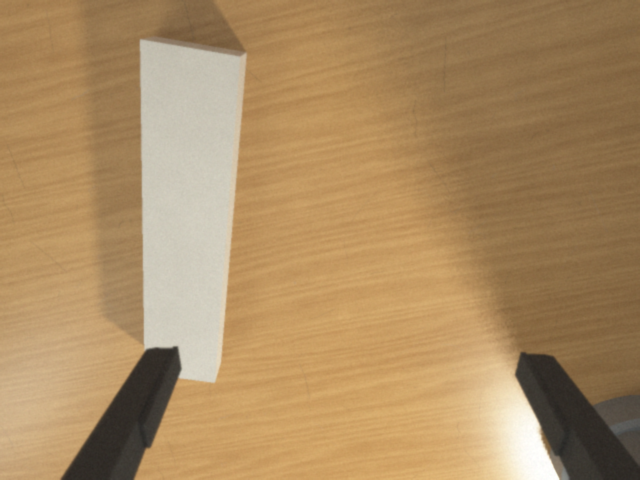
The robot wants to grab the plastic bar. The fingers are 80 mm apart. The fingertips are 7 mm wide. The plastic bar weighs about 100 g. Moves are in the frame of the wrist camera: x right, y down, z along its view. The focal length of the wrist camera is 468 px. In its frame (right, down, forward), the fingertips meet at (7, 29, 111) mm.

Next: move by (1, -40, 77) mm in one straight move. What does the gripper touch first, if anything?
Nothing
